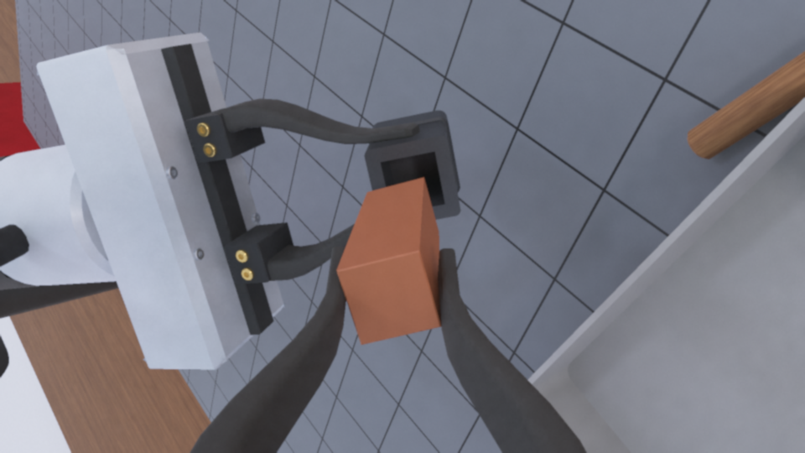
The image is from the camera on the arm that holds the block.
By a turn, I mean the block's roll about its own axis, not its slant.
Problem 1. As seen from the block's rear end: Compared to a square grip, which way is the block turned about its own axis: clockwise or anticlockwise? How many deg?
Anticlockwise, 17°
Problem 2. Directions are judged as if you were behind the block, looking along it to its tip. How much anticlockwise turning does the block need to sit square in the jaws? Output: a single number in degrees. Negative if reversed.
-17
